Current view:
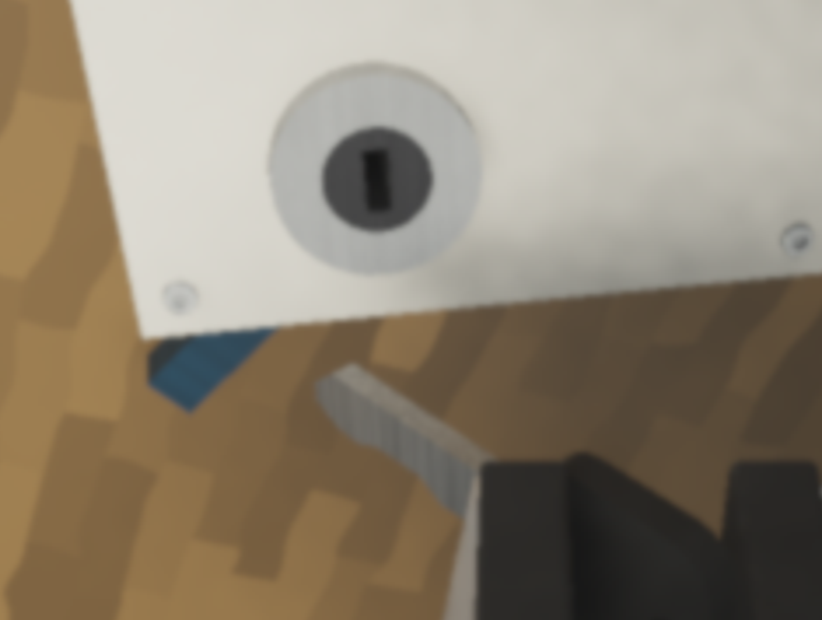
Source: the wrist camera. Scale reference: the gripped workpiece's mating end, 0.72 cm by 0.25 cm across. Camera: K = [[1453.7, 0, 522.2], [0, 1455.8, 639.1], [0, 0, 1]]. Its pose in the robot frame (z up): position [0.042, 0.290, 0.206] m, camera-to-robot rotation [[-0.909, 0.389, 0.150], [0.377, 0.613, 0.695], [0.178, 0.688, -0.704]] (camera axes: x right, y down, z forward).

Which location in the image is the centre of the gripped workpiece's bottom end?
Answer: (326, 386)
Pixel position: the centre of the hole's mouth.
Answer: (377, 180)
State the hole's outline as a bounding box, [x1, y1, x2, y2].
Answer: [362, 148, 392, 212]
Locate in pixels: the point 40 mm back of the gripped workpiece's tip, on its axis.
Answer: (618, 586)
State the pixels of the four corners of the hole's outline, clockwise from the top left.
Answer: (362, 150), (388, 148), (392, 210), (367, 212)
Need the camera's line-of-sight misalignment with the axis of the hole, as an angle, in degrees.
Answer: 27°
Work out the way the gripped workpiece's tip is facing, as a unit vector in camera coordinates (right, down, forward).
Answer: [-0.69, -0.51, 0.51]
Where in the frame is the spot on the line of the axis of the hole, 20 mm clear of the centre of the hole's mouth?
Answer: (397, 268)
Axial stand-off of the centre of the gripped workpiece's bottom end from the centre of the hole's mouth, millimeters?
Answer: 37 mm
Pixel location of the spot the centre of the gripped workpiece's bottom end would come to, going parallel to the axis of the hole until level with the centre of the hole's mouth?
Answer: (299, 205)
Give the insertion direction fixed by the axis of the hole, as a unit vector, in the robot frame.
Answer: [0.00, 0.00, -1.00]
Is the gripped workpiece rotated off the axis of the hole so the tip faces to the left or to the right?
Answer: Left
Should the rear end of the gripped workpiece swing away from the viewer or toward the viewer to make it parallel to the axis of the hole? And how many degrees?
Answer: Toward, 4°
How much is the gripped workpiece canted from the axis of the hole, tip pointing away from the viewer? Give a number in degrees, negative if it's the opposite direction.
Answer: -4
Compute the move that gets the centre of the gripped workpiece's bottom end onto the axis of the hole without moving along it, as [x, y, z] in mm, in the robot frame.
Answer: [-9.4, 1.5, 0.0]
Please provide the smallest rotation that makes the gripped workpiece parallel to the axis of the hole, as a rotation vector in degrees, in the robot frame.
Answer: [13, 31, 0]
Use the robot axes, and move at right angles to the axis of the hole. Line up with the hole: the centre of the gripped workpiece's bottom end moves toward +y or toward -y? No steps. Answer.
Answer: +y
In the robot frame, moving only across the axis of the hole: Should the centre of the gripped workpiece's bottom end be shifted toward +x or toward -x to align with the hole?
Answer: -x
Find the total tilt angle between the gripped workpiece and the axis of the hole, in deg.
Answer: 33°
